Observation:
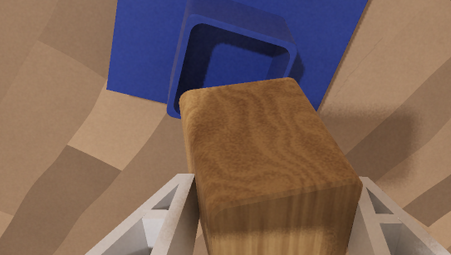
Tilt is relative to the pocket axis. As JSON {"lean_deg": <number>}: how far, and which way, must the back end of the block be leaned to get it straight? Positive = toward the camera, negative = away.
{"lean_deg": 5}
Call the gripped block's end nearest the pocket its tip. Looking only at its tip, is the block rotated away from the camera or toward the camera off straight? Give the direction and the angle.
Toward the camera, 5°
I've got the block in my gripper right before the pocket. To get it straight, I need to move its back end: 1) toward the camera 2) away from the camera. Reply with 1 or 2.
1
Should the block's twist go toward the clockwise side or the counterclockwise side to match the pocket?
clockwise
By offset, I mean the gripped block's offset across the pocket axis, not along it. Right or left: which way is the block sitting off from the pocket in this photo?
right
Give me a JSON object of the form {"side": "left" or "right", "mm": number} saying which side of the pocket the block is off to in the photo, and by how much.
{"side": "right", "mm": 0.8}
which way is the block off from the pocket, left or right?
right
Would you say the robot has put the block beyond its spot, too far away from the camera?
Yes
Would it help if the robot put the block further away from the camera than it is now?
No
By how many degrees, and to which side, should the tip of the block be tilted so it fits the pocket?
9° to the right
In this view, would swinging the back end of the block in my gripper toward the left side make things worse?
No
